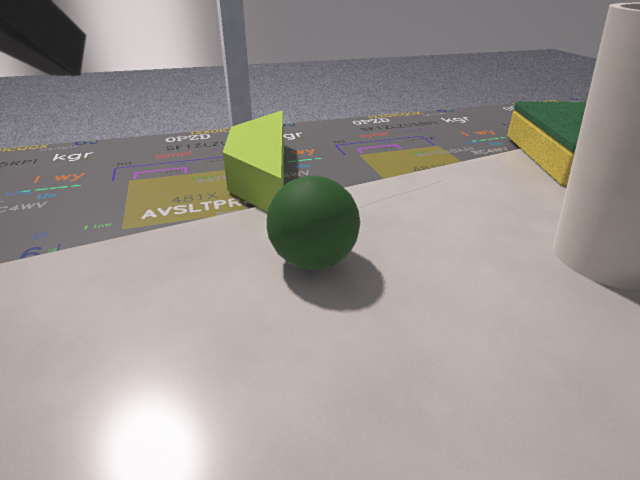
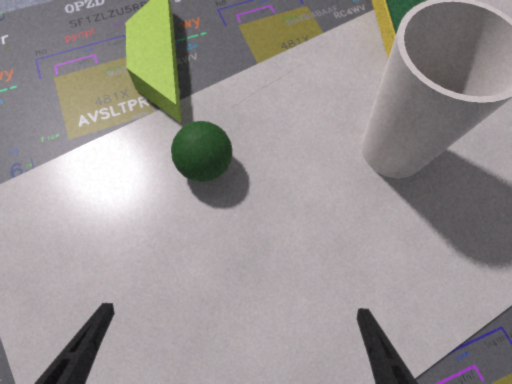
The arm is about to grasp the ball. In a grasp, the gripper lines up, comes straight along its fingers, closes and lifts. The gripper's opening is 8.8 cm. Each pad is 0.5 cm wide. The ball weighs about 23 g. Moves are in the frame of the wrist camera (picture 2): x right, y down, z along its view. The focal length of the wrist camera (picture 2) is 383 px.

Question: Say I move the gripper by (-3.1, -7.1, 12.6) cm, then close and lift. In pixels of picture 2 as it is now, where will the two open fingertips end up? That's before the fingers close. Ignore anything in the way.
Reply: (135, 149) and (263, 153)

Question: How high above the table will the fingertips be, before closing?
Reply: 2.2 cm

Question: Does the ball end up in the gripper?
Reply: Yes.
